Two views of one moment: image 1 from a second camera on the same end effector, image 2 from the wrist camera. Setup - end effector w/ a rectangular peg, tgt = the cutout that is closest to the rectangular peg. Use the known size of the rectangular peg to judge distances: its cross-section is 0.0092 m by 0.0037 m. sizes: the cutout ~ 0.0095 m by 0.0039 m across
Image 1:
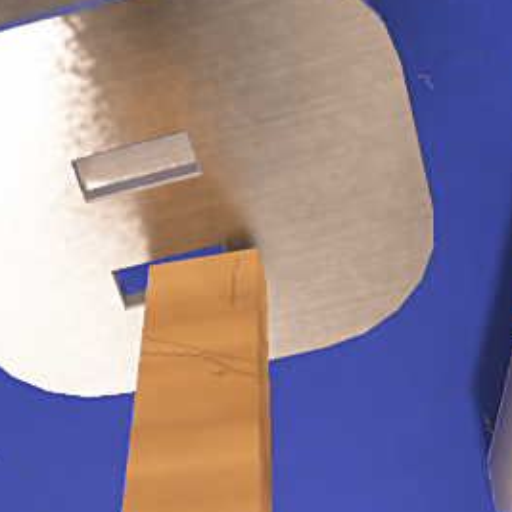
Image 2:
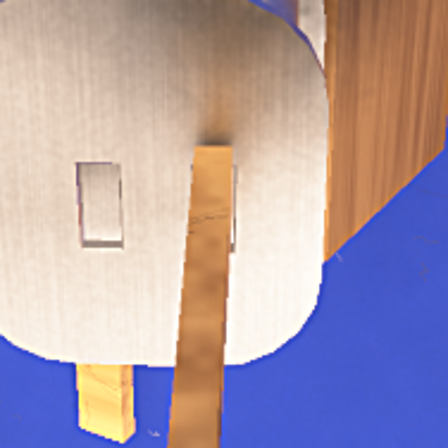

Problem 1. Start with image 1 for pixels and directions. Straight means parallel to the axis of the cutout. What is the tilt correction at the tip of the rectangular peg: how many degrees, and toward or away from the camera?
2° away from the camera

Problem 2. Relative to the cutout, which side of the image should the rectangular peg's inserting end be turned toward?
Left

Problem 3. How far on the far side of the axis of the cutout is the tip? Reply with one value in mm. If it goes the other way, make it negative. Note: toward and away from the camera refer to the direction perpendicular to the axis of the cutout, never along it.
-1

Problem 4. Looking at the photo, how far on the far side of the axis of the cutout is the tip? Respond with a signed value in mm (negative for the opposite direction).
-1

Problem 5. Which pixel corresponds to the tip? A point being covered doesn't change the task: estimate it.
(207, 274)

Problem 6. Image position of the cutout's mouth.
(173, 277)

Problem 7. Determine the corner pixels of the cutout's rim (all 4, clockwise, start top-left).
(113, 272), (222, 245), (233, 282), (127, 308)

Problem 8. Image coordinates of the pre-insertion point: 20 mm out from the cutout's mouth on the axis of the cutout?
(189, 448)

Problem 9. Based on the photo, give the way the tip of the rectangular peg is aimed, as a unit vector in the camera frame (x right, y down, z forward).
[0.13, -0.47, 0.87]

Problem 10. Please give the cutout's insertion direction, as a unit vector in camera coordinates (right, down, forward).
[0.02, -0.44, 0.90]

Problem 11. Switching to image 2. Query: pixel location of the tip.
(213, 186)

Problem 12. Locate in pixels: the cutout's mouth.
(214, 210)

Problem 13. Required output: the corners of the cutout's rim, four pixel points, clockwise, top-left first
(194, 166), (234, 167), (233, 252), (194, 251)

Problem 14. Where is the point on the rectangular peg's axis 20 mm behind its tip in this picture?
(204, 313)

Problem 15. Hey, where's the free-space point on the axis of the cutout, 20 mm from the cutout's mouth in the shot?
(203, 316)

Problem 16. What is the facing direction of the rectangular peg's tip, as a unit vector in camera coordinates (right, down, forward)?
[0.02, -0.66, 0.75]

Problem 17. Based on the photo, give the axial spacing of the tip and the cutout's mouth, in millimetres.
1

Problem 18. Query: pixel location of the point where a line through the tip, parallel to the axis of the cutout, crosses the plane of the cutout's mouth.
(214, 183)

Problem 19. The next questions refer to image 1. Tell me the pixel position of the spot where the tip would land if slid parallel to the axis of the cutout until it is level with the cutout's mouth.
(207, 269)

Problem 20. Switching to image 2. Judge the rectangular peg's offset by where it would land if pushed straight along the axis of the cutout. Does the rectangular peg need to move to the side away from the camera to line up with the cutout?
Yes

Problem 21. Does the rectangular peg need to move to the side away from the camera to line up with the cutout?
Yes
